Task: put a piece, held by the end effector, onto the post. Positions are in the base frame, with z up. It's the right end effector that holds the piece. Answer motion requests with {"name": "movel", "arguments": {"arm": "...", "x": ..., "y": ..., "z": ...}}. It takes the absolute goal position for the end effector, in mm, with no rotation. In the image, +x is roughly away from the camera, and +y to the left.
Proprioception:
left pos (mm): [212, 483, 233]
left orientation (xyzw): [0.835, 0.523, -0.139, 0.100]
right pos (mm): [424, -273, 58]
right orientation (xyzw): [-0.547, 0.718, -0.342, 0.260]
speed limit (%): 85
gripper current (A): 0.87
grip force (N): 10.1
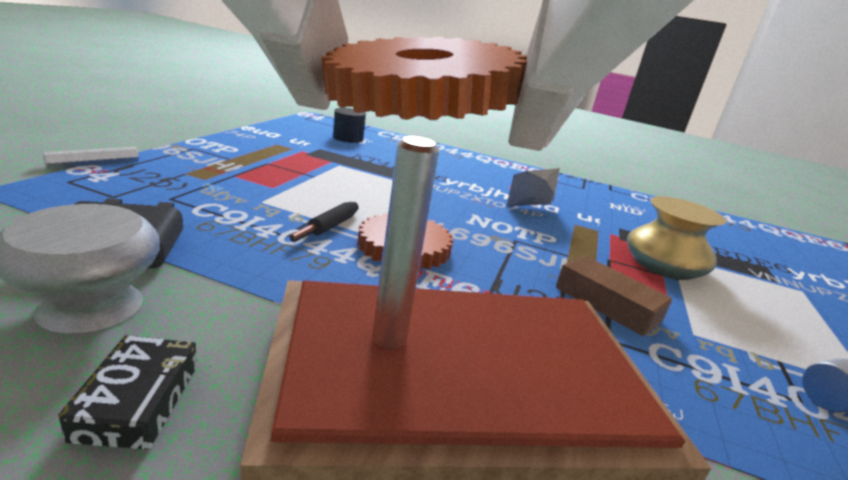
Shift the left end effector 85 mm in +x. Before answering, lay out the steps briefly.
Now at [212, 483, 233]
Move by [85, 0, 0]
x: 212 + 85 = 297
y: 483 + 0 = 483
z: 233 + 0 = 233
So: {"name": "movel", "arguments": {"arm": "left", "x": 297, "y": 483, "z": 233}}
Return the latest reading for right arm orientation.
[-0.547, 0.718, -0.342, 0.260]
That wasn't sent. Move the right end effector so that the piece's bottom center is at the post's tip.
{"name": "movel", "arguments": {"arm": "right", "x": 423, "y": -274, "z": 45}}
